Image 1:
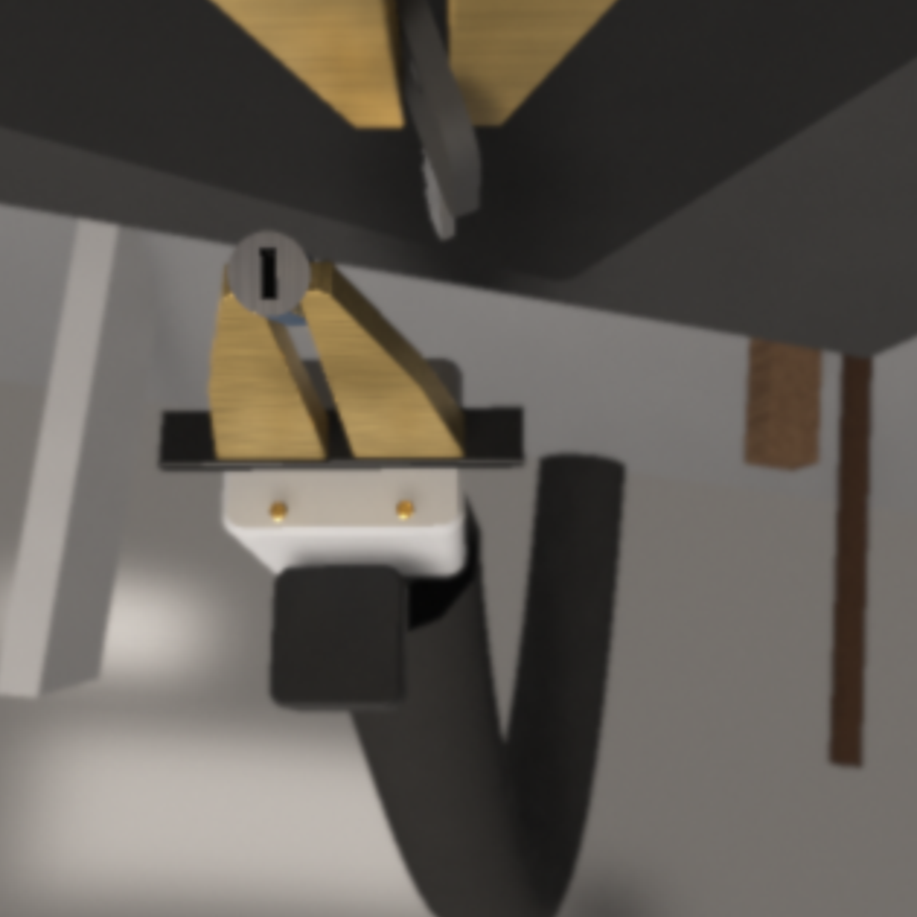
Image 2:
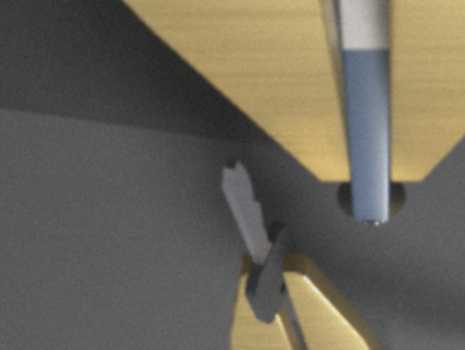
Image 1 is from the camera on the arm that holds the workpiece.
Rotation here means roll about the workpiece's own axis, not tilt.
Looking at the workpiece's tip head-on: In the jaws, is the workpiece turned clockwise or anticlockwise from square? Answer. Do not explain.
clockwise

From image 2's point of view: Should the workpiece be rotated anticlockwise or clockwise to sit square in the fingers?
anticlockwise
